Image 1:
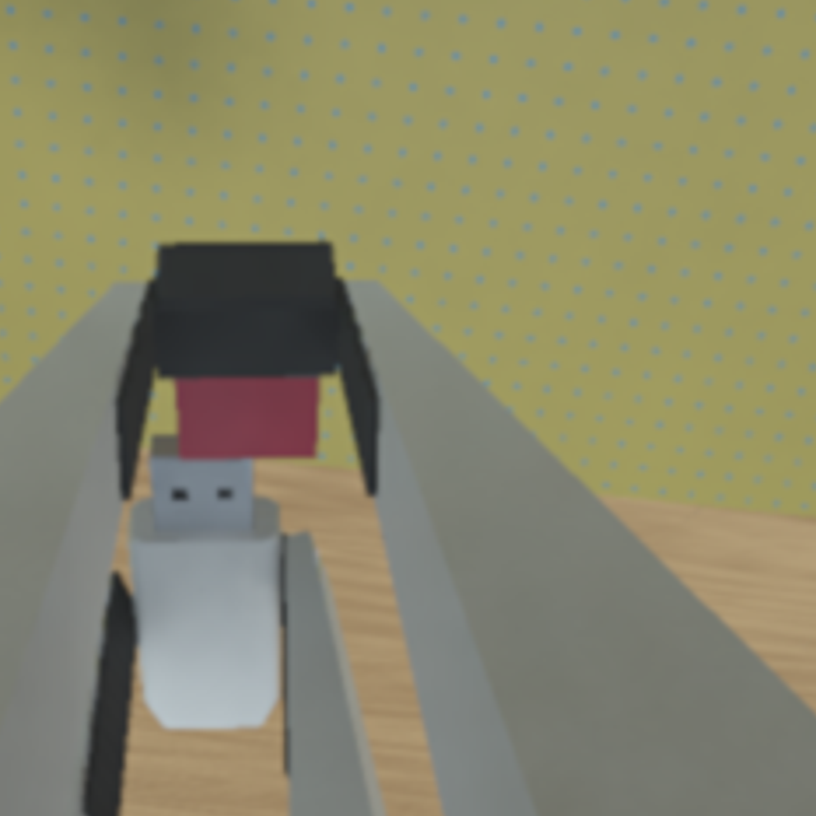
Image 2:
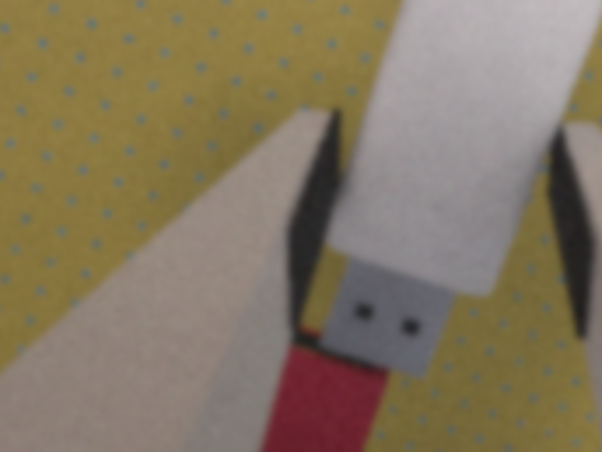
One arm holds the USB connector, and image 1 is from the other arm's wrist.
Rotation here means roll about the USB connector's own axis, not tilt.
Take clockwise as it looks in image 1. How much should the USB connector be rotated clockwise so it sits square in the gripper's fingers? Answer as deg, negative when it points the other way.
1
